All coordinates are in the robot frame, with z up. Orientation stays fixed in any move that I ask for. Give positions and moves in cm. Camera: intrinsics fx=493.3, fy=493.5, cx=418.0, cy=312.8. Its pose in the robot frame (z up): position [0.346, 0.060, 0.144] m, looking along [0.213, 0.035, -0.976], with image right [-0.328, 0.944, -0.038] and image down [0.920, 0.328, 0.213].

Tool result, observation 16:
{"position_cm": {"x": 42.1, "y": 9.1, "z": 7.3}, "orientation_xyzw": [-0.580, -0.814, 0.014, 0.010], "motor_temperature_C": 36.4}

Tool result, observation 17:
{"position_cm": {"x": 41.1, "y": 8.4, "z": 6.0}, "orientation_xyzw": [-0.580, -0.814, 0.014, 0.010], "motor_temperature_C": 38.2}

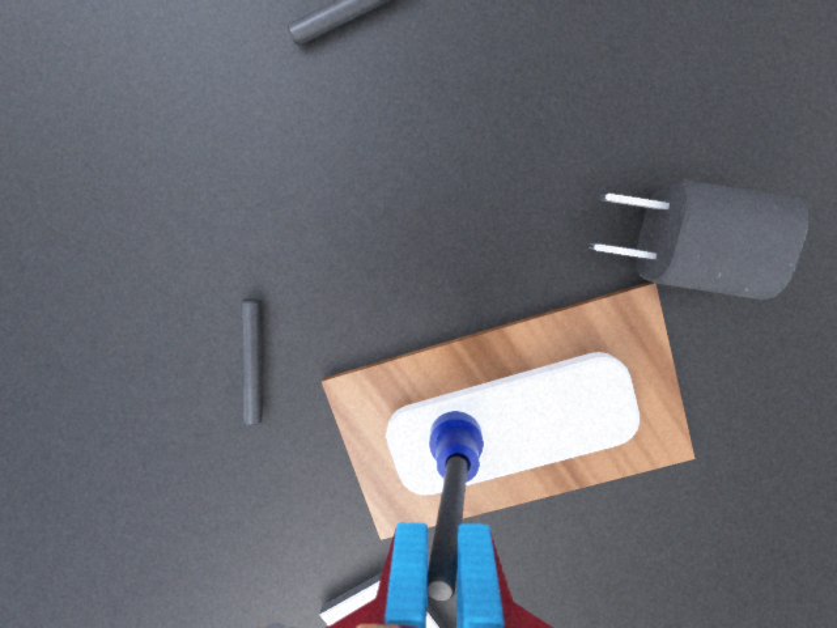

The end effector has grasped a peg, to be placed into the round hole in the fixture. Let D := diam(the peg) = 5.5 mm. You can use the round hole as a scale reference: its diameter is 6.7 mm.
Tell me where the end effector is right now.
{"x": 41.1, "y": 8.4, "z": 6.0}

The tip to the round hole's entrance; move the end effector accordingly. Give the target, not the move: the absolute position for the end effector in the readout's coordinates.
{"x": 41.2, "y": 8.5, "z": 5.8}

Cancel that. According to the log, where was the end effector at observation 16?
{"x": 42.1, "y": 9.1, "z": 7.3}

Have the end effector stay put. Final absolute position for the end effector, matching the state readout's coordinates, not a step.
{"x": 41.1, "y": 8.4, "z": 6.0}
